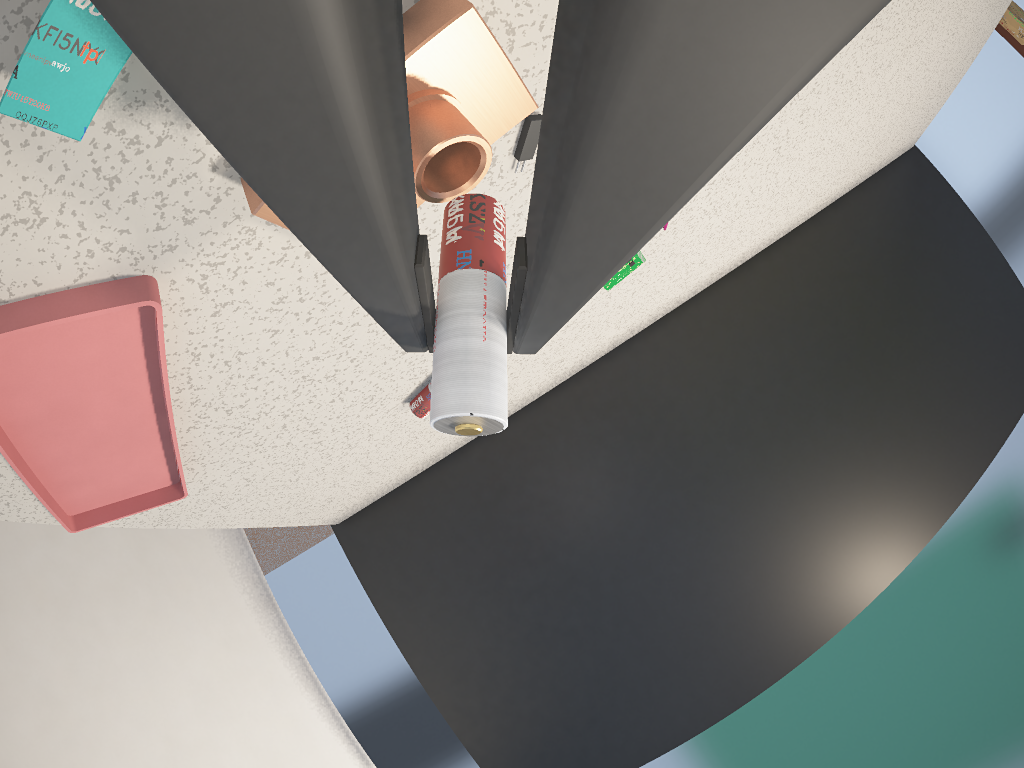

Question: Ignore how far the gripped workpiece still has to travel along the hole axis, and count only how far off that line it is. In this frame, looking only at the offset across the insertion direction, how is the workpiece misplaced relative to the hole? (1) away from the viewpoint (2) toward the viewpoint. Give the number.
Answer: 1

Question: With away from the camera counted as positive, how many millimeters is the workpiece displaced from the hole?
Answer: 7 mm

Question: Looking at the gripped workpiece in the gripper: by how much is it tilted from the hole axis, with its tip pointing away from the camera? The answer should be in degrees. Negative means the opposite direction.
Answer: +14.2

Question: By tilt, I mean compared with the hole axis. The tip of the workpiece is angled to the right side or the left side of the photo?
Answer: It is angled to the right side.
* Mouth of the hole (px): (454, 170)
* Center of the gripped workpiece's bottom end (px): (474, 213)
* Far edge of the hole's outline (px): (466, 186)
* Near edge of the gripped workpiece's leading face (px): (463, 193)
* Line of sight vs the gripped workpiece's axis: 47.9°
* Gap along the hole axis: 12 mm
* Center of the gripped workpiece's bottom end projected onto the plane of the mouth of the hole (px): (455, 188)
